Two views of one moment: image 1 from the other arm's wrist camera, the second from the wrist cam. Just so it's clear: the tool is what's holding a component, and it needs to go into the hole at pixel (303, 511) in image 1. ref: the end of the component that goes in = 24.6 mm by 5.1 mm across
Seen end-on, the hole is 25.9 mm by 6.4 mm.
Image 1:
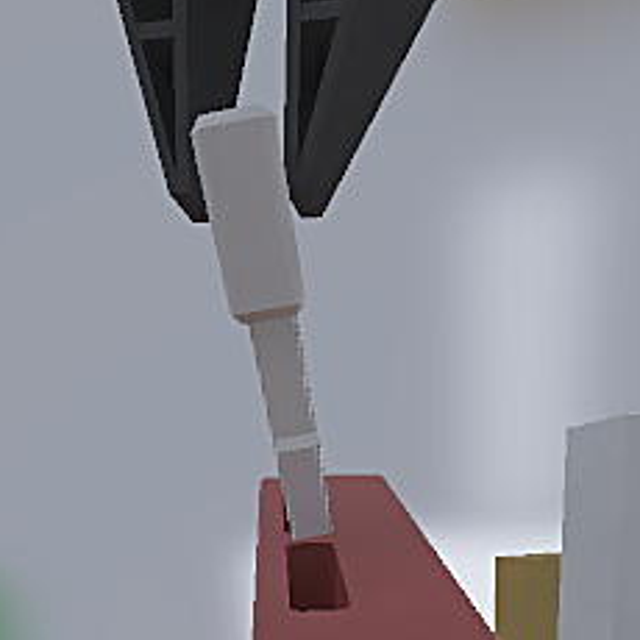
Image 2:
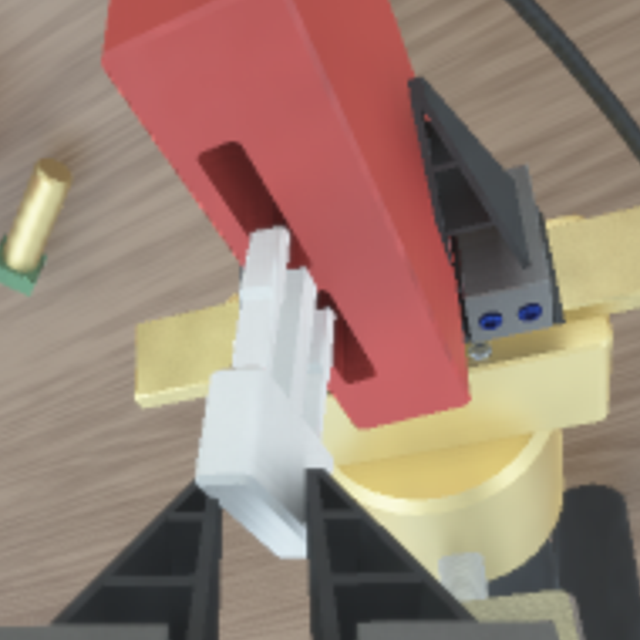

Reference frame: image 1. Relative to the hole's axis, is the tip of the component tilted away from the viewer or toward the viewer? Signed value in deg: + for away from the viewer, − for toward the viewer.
2
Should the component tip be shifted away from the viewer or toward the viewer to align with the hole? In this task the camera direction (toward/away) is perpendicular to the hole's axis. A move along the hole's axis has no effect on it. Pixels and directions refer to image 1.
Away
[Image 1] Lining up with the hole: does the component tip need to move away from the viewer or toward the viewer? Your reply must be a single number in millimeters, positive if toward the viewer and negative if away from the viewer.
-11.2
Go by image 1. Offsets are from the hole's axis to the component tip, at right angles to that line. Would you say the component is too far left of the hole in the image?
No
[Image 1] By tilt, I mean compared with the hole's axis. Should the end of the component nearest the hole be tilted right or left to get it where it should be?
left
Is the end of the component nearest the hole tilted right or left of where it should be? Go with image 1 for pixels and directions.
right
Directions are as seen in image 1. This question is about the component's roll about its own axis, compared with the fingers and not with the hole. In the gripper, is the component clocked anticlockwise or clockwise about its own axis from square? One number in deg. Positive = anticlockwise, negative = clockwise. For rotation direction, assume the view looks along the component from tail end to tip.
23
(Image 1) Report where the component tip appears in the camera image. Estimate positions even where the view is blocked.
(311, 512)
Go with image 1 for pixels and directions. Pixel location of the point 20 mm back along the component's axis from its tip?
(280, 346)
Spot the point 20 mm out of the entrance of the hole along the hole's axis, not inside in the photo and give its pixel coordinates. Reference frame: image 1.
(295, 361)
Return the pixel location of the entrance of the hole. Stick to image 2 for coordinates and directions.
(258, 215)
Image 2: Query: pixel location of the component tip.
(295, 277)
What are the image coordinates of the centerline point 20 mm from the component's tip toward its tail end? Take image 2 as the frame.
(280, 394)
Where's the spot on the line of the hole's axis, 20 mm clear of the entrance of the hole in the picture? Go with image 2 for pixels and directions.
(258, 329)
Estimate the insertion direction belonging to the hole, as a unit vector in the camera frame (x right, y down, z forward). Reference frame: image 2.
[0.00, -0.89, 0.45]
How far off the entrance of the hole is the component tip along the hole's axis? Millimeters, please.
2.4 mm
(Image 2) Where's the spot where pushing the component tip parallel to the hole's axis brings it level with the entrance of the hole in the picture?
(295, 265)
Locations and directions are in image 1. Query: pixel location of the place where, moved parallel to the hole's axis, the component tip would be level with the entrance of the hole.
(312, 529)
